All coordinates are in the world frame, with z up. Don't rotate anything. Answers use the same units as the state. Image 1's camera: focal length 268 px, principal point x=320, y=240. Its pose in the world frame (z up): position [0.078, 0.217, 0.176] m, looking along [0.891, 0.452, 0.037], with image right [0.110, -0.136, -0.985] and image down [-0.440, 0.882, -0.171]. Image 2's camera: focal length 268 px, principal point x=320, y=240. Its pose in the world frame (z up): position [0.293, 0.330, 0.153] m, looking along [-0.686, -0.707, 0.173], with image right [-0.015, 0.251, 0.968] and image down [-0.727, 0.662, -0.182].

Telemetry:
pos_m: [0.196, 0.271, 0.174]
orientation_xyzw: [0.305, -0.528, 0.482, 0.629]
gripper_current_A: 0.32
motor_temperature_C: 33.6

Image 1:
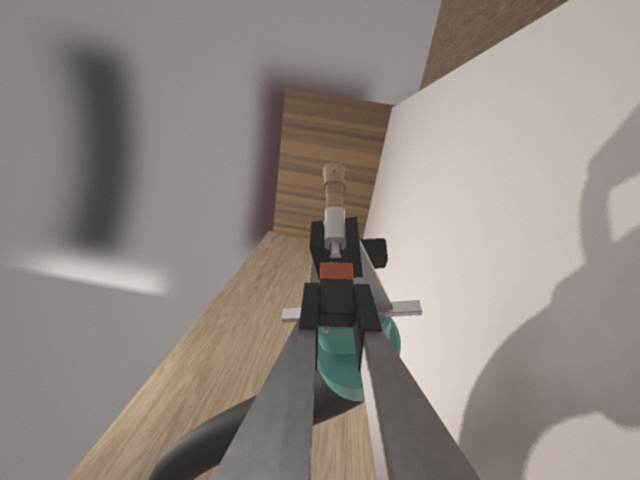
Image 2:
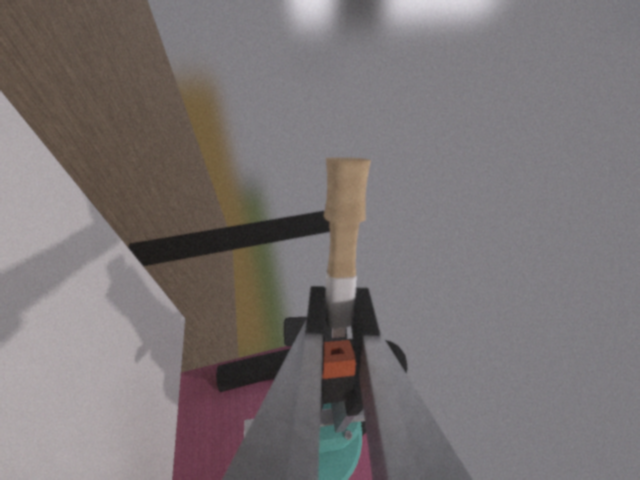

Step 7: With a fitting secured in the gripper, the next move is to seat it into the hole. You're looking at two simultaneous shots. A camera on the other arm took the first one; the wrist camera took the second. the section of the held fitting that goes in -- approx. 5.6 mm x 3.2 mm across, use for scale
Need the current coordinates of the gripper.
[0.196, 0.271, 0.174]
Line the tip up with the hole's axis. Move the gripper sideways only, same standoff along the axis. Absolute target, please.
[0.196, 0.271, 0.174]
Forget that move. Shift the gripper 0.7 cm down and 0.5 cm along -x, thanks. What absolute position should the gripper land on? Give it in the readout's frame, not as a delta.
[0.191, 0.271, 0.167]
